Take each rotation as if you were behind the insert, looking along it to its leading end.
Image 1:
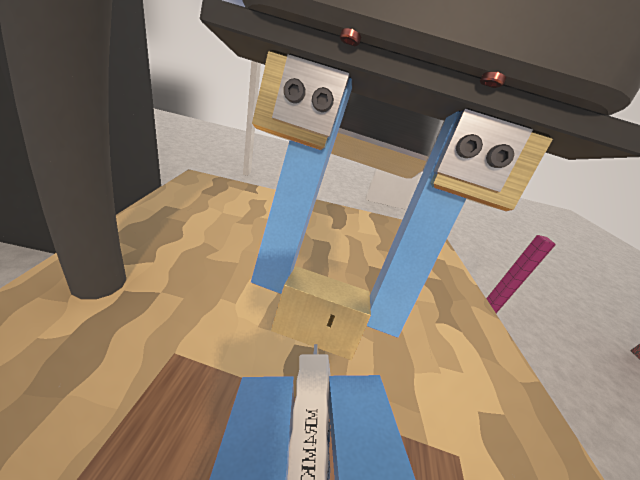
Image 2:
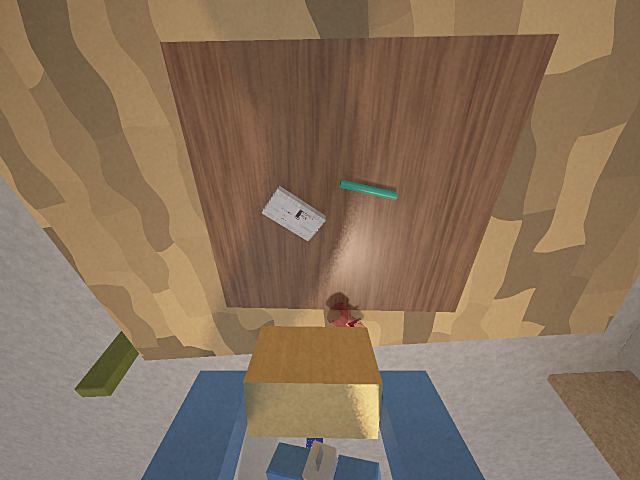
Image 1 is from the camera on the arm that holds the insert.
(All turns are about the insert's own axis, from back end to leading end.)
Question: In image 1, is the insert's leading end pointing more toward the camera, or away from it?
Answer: Away

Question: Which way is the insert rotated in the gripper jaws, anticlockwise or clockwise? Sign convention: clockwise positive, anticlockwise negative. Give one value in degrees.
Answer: -6
